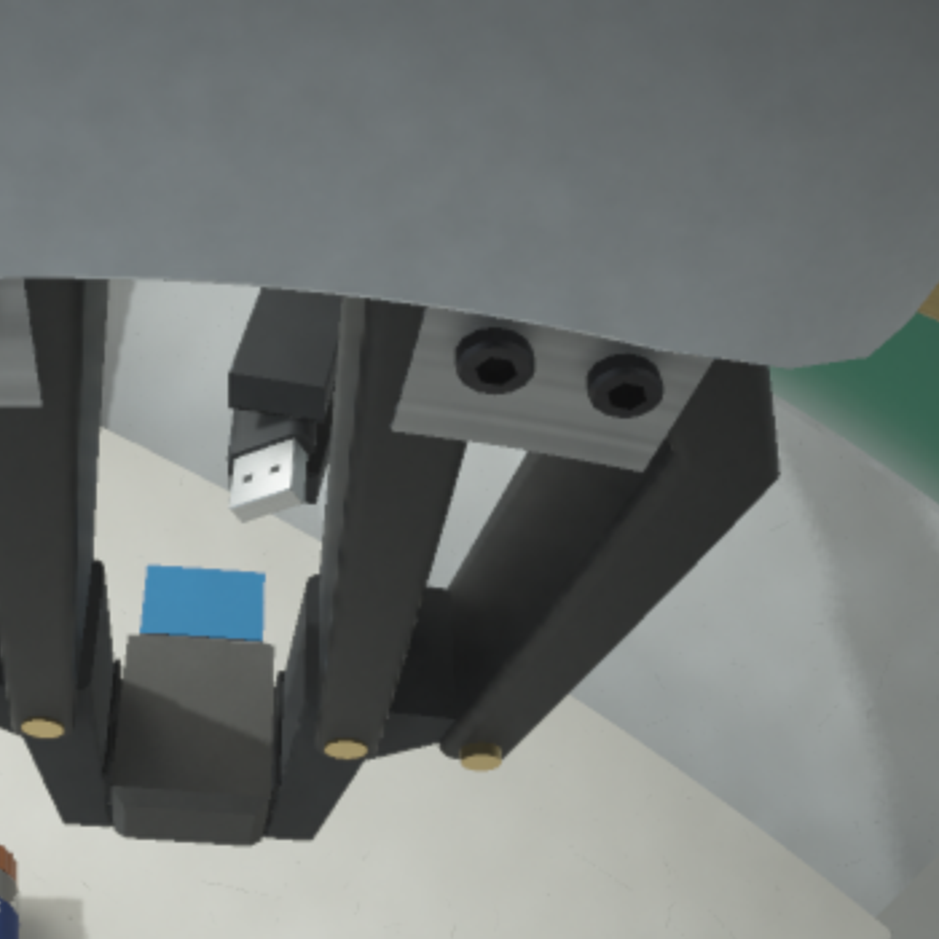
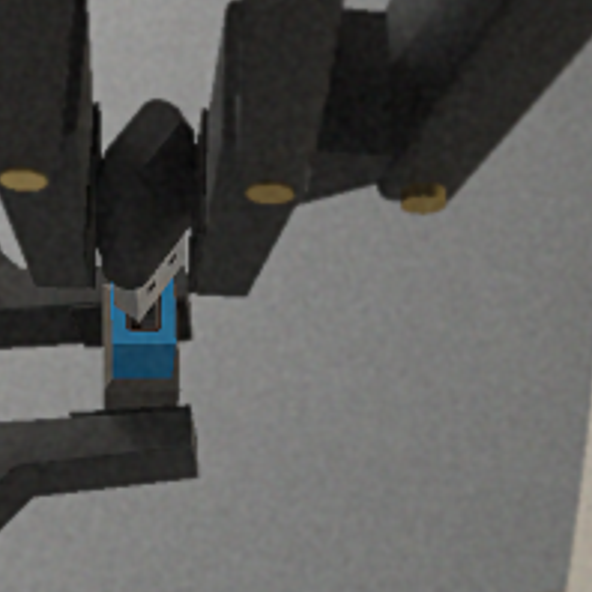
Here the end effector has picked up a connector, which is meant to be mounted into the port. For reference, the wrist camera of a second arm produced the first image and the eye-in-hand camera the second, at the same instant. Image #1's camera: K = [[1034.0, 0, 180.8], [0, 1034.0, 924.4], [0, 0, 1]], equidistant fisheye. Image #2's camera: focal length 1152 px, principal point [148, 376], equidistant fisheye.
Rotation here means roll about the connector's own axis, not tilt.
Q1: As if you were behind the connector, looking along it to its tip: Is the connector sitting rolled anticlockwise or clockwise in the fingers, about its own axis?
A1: clockwise
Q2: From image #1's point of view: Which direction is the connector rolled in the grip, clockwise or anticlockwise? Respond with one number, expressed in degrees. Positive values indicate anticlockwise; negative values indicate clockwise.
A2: 32
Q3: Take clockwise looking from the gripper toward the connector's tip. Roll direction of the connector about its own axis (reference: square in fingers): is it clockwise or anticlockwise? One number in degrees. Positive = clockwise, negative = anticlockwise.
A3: 32
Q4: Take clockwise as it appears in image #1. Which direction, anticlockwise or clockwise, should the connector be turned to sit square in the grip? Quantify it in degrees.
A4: clockwise, 32°
